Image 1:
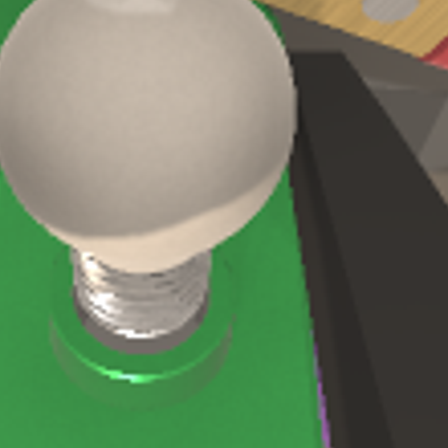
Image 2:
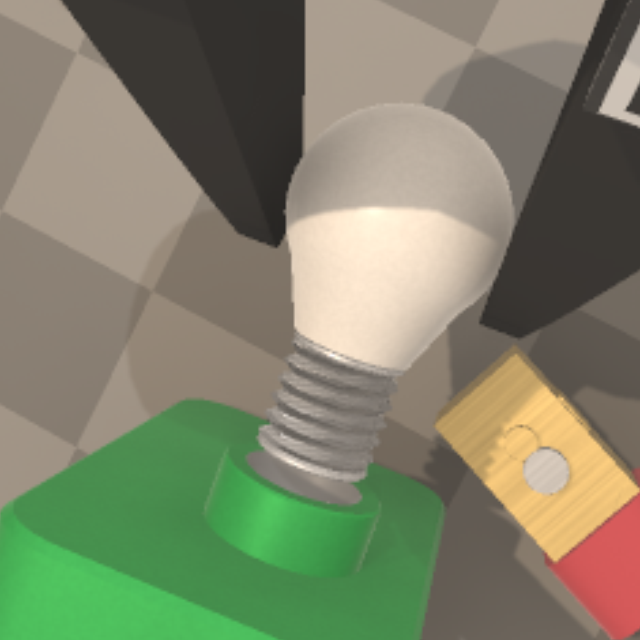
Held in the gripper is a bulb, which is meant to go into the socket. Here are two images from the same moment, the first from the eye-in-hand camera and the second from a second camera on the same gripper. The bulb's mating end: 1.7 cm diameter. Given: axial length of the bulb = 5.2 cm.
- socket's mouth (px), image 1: (141, 290)
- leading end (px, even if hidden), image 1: (141, 279)
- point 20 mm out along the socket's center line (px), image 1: (141, 206)
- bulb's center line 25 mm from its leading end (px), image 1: (142, 168)
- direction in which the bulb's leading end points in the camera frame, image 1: [0.01, 0.64, 0.77]
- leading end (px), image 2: (310, 458)
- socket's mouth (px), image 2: (304, 477)
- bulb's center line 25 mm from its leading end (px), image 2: (370, 293)
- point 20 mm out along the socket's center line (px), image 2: (351, 346)
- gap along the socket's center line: 3 mm
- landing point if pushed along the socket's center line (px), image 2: (304, 477)
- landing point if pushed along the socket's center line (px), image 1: (141, 290)
